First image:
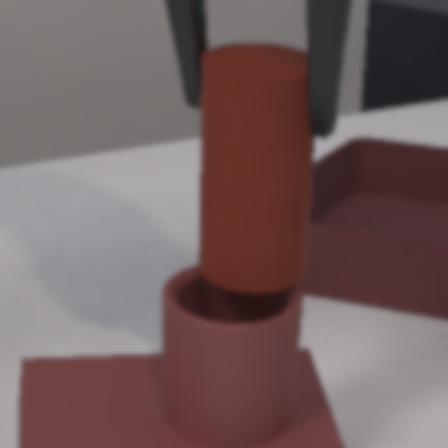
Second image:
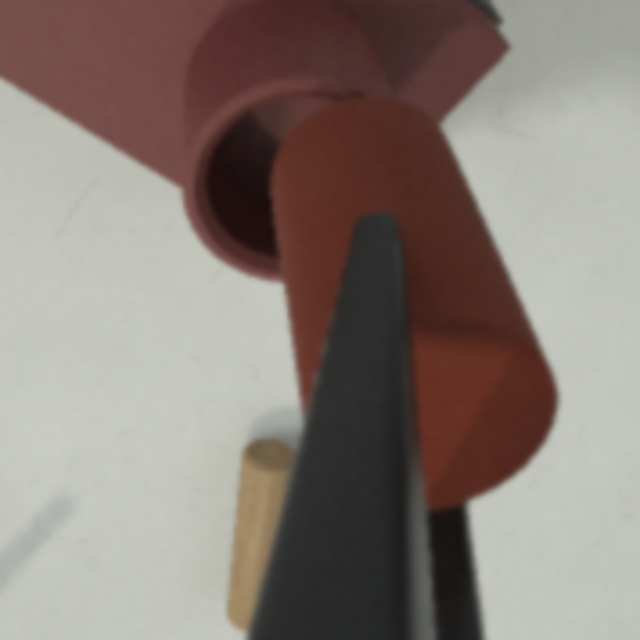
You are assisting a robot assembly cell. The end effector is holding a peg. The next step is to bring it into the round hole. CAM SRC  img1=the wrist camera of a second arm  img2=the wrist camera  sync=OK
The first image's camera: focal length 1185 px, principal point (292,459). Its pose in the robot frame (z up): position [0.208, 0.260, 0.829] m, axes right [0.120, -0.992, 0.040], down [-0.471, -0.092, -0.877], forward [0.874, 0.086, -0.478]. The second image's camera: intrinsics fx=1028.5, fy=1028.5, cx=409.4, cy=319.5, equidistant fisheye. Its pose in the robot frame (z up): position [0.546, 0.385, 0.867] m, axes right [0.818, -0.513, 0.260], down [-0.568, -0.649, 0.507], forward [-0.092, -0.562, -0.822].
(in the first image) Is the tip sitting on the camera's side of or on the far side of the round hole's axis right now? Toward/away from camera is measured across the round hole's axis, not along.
far side
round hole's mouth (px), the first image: (233,292)
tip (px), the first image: (252,267)
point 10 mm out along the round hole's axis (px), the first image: (234,260)
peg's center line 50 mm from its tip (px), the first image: (260,99)
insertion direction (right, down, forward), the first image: [-0.06, 0.81, 0.59]
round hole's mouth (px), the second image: (300,187)
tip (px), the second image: (364,181)
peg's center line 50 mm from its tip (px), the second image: (418,370)
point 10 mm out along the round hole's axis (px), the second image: (305,217)
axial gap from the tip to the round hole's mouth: 3 mm
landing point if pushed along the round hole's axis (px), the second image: (361,171)
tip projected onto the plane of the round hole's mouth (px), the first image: (251,277)
